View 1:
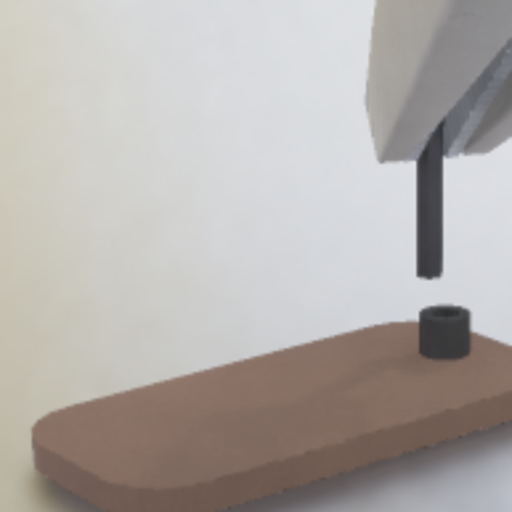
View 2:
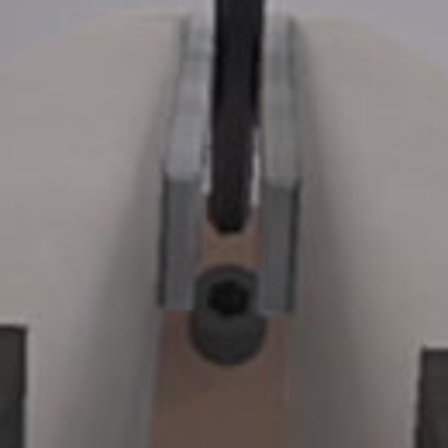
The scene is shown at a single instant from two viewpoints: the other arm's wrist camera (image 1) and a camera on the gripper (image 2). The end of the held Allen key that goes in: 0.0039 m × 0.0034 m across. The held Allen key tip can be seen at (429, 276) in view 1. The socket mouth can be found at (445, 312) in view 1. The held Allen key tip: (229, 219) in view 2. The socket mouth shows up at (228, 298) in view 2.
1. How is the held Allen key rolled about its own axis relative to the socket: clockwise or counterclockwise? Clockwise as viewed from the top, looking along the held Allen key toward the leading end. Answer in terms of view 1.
clockwise

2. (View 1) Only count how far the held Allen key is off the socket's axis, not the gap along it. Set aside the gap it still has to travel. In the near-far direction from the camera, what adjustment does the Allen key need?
Move it nearer the camera.

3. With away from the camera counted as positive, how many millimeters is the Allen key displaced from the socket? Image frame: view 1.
5.4 mm

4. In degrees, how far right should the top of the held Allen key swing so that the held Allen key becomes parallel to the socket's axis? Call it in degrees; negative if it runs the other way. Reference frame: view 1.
0

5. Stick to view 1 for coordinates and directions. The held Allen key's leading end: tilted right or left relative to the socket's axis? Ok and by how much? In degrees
0°
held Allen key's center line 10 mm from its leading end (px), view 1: (429, 206)
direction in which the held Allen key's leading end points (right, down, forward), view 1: [0.02, 0.91, 0.42]
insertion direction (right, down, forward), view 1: [0.02, 0.91, 0.42]
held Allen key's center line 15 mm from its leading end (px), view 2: (234, 122)
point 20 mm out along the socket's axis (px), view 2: (235, 171)
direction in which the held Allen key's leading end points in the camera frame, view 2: [0.00, 0.63, 0.77]
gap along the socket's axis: 3.6 mm
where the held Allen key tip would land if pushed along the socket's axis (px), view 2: (228, 241)
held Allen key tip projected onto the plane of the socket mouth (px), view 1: (429, 300)

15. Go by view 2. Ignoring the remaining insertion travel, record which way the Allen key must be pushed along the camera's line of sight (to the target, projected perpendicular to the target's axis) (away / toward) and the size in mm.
Toward, 5.8 mm

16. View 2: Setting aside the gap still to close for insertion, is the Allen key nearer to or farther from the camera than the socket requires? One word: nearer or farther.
farther
